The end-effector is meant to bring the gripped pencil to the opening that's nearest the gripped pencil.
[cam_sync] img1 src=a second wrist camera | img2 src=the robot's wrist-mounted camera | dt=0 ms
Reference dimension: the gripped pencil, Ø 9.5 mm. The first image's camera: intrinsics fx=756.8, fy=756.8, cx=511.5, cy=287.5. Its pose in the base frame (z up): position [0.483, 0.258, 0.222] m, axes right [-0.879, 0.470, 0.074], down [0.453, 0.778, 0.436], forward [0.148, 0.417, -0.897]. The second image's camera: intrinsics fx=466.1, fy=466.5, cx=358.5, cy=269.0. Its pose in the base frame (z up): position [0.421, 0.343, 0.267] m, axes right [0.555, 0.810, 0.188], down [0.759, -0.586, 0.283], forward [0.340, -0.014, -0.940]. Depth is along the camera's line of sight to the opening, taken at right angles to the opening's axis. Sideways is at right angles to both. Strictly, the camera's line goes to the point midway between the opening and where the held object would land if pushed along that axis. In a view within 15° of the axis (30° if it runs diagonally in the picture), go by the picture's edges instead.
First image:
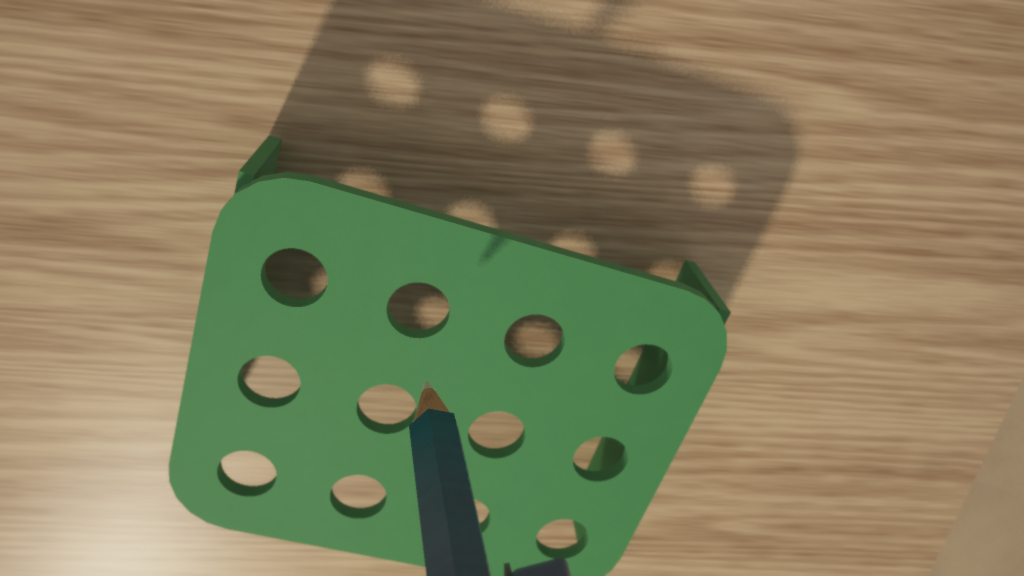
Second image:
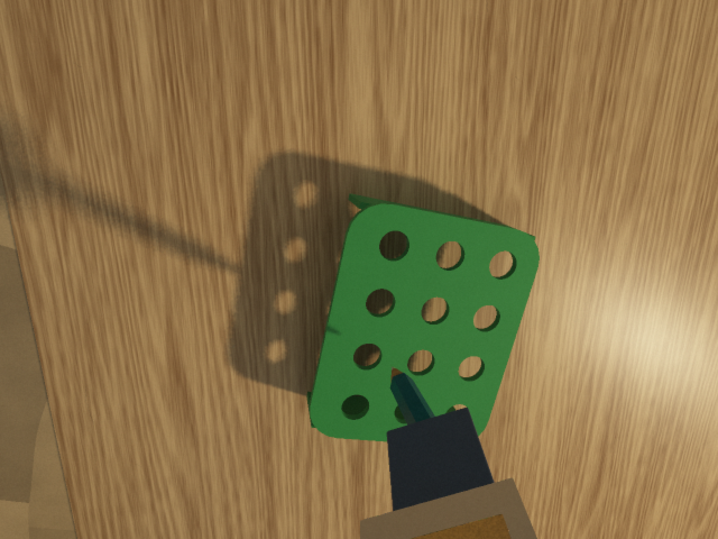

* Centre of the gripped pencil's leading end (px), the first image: (426, 383)
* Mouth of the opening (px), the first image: (418, 310)
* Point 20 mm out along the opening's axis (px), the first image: (414, 359)
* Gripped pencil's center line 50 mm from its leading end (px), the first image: (457, 566)
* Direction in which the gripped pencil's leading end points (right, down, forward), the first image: [-0.19, -0.39, 0.90]
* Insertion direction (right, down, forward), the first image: [-0.07, -0.44, 0.90]
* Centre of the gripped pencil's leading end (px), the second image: (392, 367)
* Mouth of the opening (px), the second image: (367, 356)
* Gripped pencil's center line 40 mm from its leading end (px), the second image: (416, 412)
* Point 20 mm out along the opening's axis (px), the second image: (377, 378)
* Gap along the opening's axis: 17 mm
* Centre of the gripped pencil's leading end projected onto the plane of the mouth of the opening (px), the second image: (383, 350)
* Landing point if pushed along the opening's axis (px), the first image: (428, 341)
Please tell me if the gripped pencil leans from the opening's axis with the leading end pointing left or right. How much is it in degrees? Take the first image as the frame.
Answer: Left, 6 degrees
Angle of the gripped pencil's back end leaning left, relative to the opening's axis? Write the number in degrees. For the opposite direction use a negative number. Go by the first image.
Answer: -6
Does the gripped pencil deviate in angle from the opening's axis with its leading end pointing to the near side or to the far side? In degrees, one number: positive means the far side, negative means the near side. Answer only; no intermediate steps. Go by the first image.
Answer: +3
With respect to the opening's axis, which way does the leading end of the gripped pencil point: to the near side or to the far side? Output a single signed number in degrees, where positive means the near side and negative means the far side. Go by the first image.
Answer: -3
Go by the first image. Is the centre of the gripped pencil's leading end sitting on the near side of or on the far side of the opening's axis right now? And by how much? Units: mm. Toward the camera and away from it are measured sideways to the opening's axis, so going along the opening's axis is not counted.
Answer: Far side, 7 mm
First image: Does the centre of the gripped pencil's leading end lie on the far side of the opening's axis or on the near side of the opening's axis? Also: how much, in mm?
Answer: Far side, 7 mm
